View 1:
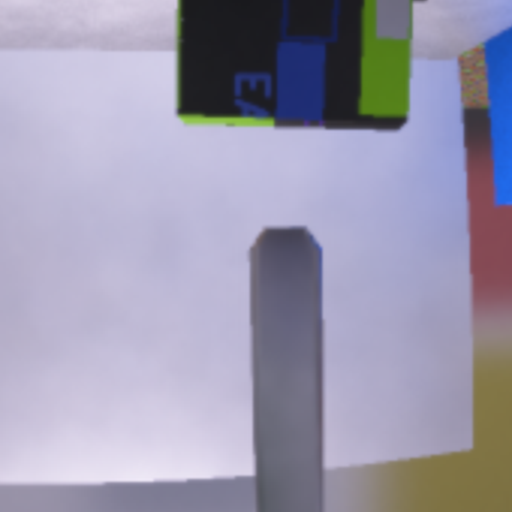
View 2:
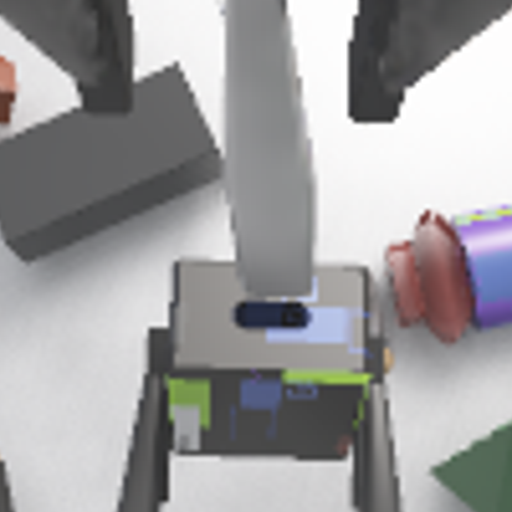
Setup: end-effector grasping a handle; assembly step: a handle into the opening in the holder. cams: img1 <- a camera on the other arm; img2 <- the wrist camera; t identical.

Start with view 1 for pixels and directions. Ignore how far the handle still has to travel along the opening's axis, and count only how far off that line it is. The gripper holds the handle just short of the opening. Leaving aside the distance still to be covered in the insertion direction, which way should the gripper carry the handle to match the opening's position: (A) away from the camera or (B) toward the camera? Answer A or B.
A
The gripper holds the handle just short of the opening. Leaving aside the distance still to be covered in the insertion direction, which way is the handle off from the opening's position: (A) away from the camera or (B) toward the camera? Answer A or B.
B
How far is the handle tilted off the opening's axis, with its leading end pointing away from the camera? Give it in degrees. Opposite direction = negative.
12.6
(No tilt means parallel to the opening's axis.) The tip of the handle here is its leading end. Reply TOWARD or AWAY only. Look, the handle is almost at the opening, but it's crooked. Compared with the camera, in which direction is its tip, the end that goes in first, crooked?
AWAY
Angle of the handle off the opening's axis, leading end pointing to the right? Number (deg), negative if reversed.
-3.3
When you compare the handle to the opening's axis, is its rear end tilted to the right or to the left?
Right
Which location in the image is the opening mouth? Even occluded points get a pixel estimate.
(290, 118)
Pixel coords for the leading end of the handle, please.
(284, 227)
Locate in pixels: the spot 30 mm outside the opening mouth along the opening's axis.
(285, 273)
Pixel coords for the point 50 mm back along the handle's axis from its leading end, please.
(289, 484)
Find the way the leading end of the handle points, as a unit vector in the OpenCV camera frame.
[-0.02, -1.00, 0.08]
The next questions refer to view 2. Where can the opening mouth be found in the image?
(271, 315)
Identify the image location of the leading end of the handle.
(277, 289)
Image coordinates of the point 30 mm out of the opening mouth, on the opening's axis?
(278, 238)
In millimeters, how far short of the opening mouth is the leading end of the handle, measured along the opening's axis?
19 mm
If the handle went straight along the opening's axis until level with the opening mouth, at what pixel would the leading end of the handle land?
(273, 337)
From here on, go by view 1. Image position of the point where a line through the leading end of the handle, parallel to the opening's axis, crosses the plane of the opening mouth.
(288, 121)
